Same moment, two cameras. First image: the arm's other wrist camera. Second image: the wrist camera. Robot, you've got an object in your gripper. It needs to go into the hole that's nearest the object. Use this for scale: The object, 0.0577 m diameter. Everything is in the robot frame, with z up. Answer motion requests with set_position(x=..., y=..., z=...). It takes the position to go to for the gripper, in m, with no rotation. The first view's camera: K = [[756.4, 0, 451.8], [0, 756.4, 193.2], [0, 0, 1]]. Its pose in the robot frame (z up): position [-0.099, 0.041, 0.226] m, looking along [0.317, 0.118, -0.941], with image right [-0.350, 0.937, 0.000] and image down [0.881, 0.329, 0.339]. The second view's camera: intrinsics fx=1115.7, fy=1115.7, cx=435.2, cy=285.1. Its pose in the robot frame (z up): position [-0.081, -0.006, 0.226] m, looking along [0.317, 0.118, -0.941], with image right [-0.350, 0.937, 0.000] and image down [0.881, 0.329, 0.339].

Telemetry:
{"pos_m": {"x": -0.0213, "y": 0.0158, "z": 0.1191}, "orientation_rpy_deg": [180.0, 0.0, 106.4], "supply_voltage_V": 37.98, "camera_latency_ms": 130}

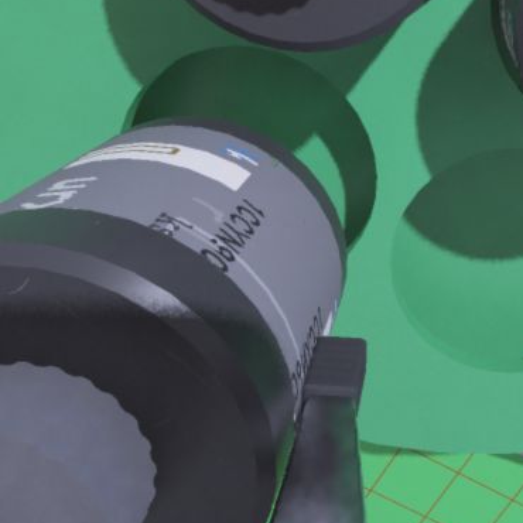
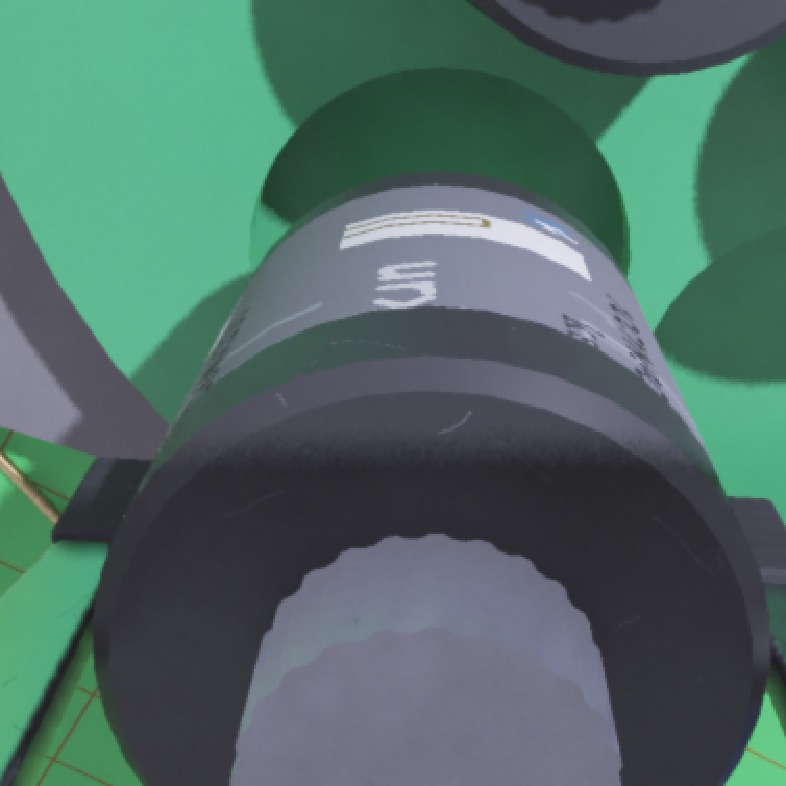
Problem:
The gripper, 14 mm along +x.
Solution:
set_position(x=-0.0073, y=0.0158, z=0.1191)
